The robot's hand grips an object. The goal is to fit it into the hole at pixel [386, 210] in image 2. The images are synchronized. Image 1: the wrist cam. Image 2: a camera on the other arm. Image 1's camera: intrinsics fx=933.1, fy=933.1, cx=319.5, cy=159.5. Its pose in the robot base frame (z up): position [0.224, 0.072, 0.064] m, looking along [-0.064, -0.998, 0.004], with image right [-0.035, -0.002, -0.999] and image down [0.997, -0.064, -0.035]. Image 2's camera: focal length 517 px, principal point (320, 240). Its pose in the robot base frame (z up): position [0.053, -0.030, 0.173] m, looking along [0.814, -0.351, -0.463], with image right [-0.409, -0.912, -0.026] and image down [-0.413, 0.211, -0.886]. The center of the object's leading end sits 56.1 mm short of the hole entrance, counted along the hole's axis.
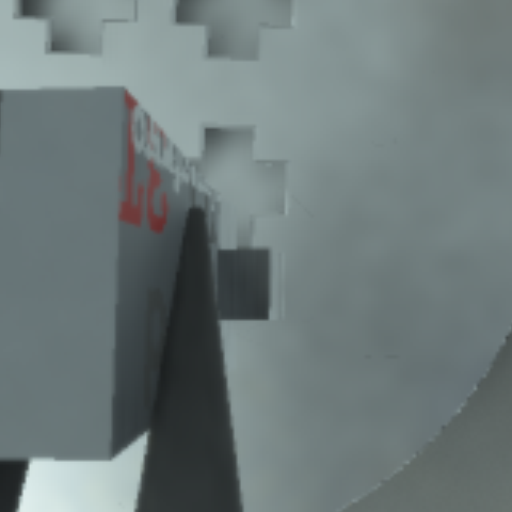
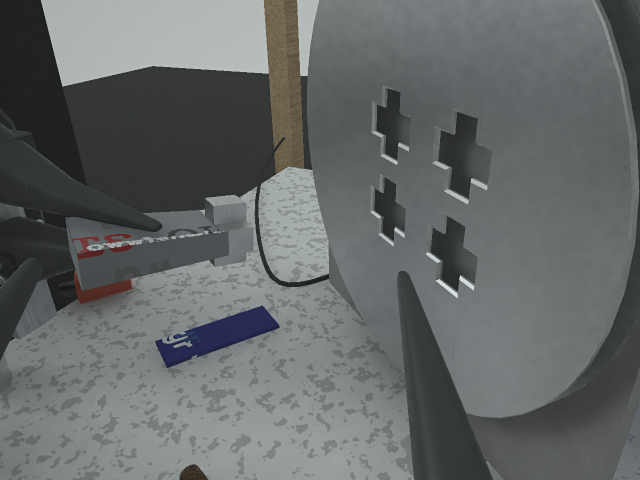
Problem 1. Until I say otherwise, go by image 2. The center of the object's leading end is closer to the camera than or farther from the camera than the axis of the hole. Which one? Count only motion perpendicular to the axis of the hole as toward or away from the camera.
Farther
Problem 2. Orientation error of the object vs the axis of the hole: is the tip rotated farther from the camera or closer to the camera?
Farther
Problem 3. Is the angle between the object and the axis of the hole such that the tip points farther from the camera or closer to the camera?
Farther
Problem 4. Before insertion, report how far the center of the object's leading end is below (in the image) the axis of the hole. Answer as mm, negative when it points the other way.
-5
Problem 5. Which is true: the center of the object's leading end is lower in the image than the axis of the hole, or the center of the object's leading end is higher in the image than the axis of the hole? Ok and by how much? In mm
5 mm higher
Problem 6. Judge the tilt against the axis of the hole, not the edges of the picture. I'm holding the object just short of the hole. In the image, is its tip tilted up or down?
Down
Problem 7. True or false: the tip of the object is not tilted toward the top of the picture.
True
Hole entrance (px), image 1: (226, 186)
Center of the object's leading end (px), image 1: (205, 287)
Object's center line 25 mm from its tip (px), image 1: (160, 281)
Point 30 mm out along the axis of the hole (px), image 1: (210, 181)
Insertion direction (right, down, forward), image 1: [0.00, 0.06, 1.00]
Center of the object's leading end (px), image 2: (241, 228)
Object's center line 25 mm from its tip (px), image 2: (179, 236)
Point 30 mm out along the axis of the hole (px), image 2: (319, 225)
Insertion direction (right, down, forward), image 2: [0.91, -0.21, 0.35]
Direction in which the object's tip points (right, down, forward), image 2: [0.87, -0.14, 0.48]
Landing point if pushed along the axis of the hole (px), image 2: (365, 202)
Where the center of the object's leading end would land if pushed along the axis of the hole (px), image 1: (237, 268)
